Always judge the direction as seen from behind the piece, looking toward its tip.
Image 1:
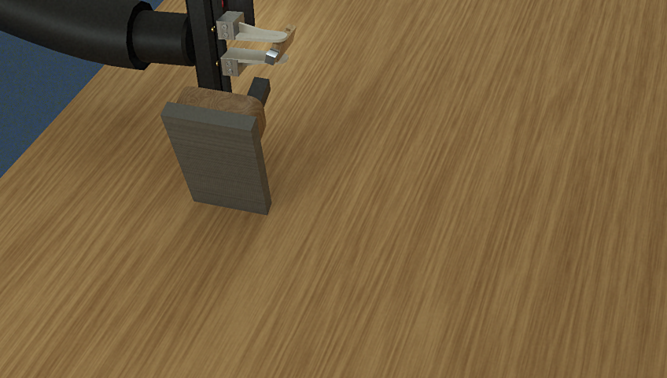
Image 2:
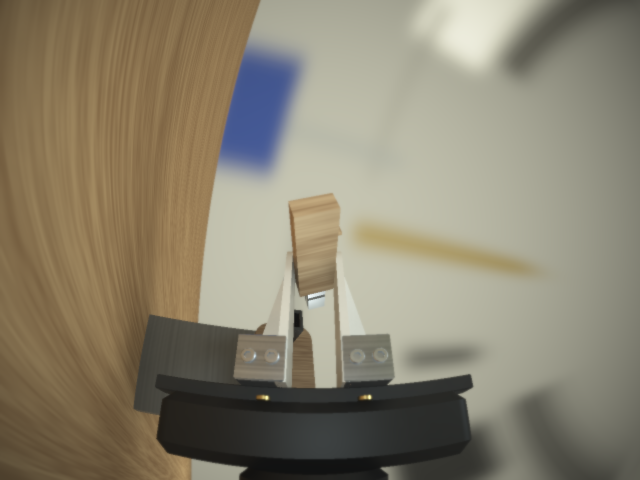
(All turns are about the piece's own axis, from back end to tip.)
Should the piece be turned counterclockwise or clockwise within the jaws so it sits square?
Clockwise
